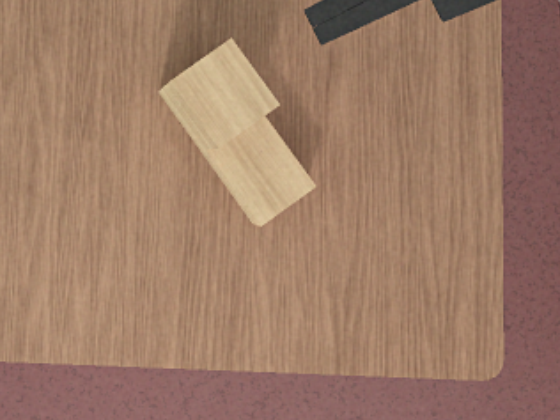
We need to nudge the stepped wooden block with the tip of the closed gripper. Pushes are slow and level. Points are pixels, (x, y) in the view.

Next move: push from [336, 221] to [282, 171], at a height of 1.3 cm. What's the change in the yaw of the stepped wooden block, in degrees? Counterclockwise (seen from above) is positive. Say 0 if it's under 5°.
0
